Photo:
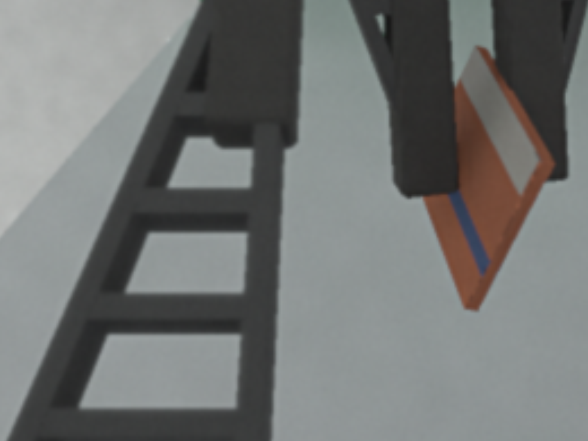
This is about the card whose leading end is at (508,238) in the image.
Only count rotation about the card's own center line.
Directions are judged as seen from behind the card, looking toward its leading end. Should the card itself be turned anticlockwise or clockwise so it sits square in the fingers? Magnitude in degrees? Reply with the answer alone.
Clockwise, 23 degrees
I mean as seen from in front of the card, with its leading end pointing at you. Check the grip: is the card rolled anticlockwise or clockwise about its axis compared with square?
Clockwise
